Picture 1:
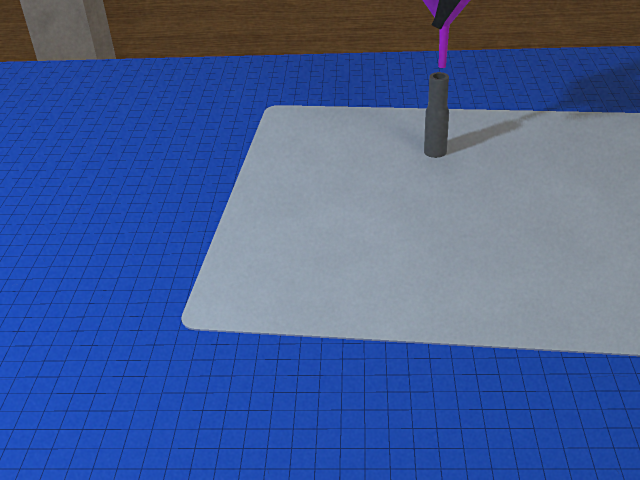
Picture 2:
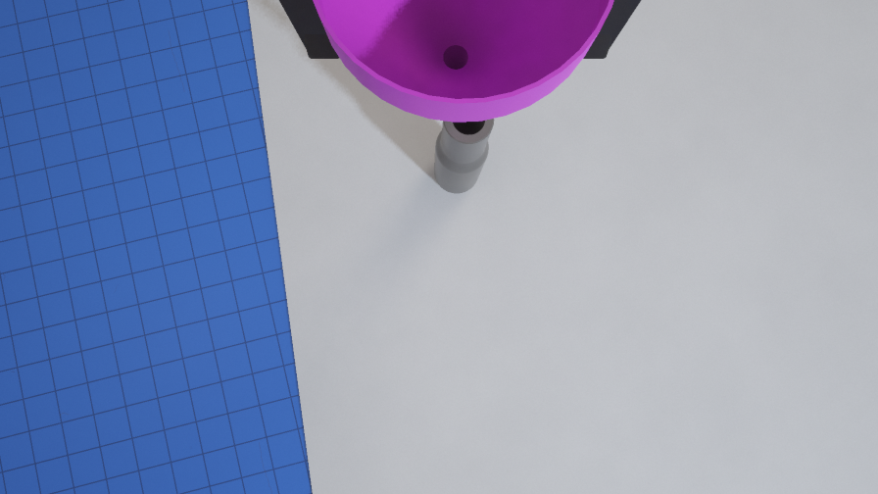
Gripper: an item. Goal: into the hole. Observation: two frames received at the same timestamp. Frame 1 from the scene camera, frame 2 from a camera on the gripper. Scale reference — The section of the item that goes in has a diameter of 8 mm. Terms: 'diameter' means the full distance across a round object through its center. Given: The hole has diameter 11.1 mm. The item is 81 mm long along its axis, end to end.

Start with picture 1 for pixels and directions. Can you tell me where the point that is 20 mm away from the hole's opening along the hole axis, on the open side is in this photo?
[440, 54]
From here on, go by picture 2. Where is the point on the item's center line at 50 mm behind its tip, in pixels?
[457, 33]
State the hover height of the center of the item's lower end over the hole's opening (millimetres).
6.4 mm
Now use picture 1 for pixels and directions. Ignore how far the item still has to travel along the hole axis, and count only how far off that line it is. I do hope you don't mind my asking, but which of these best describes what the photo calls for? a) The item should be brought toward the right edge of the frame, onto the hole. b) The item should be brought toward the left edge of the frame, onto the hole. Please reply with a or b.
b
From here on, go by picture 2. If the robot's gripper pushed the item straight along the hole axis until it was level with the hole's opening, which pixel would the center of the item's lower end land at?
[451, 114]
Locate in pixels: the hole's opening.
[468, 118]
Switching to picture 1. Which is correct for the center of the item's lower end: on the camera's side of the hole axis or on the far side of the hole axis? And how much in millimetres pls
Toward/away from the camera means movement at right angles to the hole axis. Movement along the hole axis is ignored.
Far side, 5.5 mm
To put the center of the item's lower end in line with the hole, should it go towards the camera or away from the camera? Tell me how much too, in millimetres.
Towards, 5.5 mm
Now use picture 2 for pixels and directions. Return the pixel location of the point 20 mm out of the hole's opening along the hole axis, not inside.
[473, 96]
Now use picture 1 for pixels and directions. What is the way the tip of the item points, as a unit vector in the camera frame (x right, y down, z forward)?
[0.03, 0.80, 0.60]
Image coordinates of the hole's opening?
[439, 76]
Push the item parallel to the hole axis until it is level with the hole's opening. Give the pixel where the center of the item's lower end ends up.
[441, 73]
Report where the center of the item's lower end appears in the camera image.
[442, 66]
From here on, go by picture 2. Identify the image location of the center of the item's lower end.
[452, 108]
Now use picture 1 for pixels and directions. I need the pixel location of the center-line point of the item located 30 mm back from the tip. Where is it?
[444, 33]
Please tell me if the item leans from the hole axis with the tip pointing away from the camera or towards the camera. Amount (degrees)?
Towards, 1 degree
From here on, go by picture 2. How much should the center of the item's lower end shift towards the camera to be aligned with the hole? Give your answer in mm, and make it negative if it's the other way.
0.3
